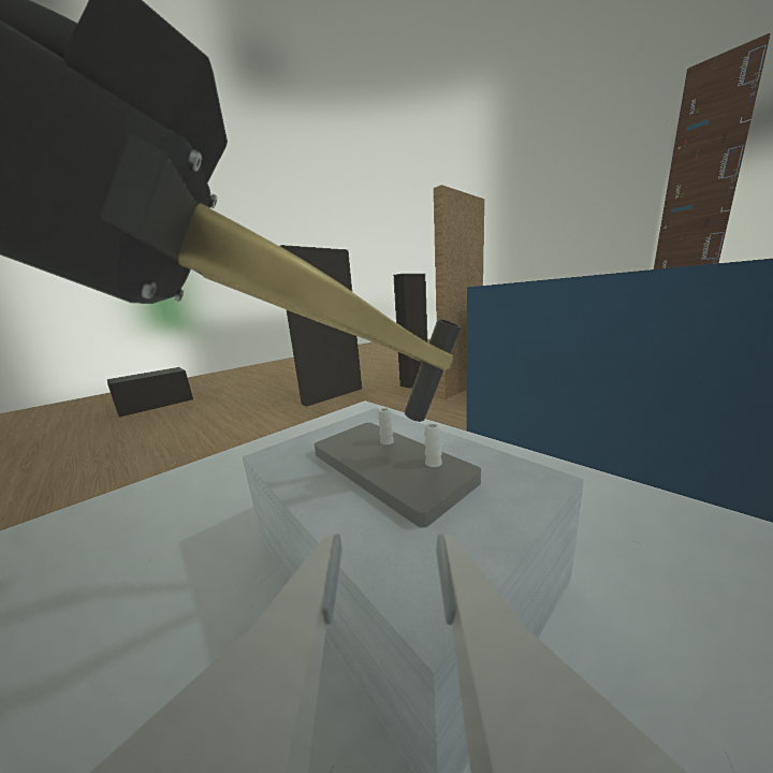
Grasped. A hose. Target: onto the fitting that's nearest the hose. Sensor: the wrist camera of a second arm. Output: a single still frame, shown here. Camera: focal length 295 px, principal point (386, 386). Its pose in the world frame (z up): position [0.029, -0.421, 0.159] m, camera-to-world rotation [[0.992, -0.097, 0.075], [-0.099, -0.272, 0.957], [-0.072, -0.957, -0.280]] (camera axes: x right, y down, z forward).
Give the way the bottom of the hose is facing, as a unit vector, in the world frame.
[-0.34, 0.15, -0.93]
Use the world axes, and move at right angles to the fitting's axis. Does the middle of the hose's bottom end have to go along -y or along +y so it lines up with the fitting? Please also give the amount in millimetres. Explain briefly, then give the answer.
Move right ≈ 9.3 mm, along [0.98, -0.20, 0.00]
Move farther from the camera ≈ -5.0 mm, along [0.20, 0.98, 0.00]
y: 9.3 × -0.2 + -5.0 × 0.98 = -6.8 mm
=> 6.8 mm -y
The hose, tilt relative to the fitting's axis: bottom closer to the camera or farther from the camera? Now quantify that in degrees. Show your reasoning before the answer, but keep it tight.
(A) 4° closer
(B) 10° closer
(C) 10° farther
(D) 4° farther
If it were straight, the hose would be seen about 68° from end-on
It's seen about 64° from end-on
Its rear end leans 68 - 64 = 4° closer to the camera, so its bottom points farther from the camera
=> D
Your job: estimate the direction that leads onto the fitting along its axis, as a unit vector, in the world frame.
[0.00, 0.00, -1.00]
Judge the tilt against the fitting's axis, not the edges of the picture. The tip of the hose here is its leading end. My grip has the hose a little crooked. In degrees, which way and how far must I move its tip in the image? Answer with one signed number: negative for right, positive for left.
-21°
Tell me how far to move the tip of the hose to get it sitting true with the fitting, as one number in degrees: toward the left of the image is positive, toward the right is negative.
-21°
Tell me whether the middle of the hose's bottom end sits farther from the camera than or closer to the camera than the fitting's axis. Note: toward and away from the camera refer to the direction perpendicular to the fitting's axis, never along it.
Farther
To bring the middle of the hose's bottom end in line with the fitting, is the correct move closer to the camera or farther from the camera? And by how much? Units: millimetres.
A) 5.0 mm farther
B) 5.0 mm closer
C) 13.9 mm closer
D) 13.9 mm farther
B
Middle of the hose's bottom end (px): (414, 415)
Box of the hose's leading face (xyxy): [403, 410, 424, 421]
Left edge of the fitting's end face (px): (425, 426)
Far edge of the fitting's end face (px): (432, 423)
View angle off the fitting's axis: 66°
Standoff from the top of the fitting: 3.8 mm
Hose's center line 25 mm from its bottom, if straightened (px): (412, 370)
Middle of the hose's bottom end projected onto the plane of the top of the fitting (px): (414, 422)
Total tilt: 22°
